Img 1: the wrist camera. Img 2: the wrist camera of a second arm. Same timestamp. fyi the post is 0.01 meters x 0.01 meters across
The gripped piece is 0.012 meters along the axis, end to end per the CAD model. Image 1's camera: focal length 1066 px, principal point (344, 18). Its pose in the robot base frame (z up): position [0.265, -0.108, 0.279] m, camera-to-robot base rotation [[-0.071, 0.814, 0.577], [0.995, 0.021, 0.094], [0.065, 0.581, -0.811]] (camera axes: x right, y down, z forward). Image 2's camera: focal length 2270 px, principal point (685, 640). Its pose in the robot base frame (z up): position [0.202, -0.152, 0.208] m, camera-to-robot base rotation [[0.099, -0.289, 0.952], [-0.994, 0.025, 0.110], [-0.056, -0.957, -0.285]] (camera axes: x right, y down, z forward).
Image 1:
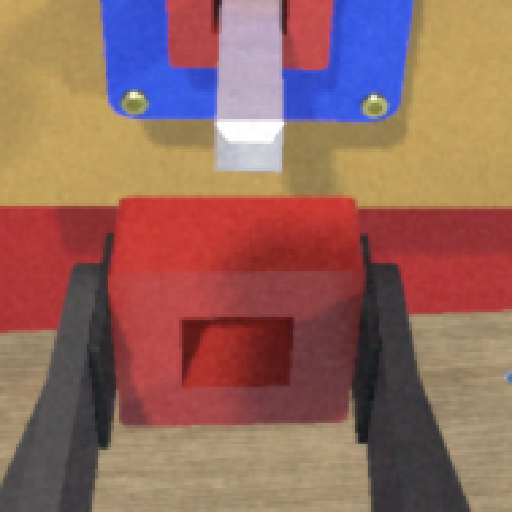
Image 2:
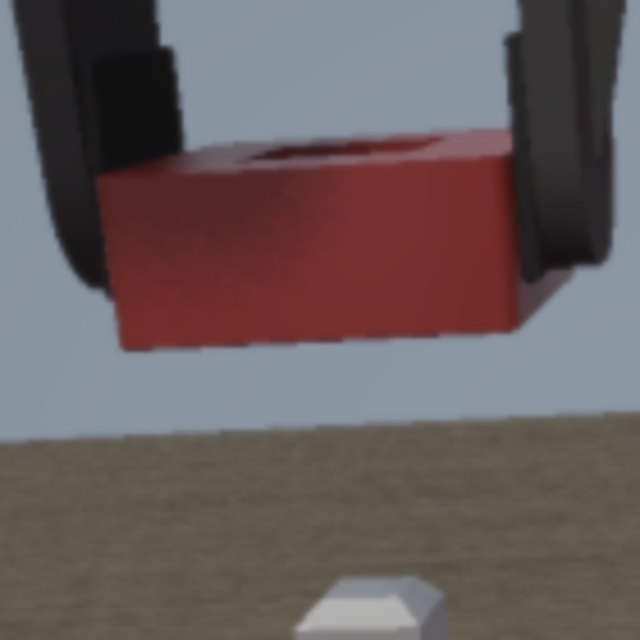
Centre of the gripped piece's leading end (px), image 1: (237, 275)
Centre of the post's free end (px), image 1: (249, 155)
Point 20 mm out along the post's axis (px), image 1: (247, 257)
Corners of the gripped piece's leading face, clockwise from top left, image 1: (118, 194), (357, 194), (341, 344), (129, 347)
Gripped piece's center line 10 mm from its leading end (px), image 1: (236, 336)
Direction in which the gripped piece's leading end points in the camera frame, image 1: [-0.07, -0.58, 0.81]
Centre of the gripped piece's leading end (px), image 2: (362, 312)
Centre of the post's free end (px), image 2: (369, 588)
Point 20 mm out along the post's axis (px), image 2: (344, 340)
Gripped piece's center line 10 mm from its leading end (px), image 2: (348, 182)
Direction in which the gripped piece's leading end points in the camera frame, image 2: [0.06, 0.96, 0.29]
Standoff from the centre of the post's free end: 22.0 mm
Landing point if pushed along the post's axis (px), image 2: (388, 583)
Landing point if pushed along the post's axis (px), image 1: (239, 161)
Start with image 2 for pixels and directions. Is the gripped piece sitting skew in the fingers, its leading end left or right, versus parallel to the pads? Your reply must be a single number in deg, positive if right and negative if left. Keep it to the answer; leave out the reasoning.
0
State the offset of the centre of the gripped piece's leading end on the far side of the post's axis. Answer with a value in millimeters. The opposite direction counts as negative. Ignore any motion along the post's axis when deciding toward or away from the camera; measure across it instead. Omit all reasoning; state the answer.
0.7
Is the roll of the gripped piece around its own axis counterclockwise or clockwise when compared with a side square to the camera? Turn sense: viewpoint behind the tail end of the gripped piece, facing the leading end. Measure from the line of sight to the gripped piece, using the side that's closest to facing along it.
Clockwise
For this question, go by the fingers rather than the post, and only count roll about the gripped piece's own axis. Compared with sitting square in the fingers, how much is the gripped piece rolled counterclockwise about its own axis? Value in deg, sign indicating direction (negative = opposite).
0
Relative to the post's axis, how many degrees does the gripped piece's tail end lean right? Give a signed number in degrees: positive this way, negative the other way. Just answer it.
0
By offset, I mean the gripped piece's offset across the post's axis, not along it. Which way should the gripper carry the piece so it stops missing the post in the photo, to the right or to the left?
It should carry it to the left.
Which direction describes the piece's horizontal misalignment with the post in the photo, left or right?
Right
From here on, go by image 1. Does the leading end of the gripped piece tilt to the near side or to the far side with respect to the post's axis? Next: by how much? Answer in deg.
0 degrees
